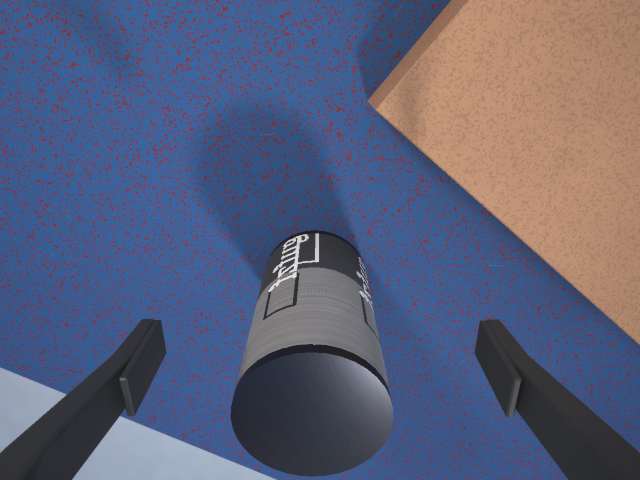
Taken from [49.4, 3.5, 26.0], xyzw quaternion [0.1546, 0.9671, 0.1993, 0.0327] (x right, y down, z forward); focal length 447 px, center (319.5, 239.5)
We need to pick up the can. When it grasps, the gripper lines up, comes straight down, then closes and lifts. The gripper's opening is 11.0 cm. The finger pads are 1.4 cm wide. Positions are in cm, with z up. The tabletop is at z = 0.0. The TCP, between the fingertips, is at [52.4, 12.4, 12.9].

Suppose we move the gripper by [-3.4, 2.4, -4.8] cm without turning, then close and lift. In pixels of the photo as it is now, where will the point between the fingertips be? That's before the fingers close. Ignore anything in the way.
[407, 296]

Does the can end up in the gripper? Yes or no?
No
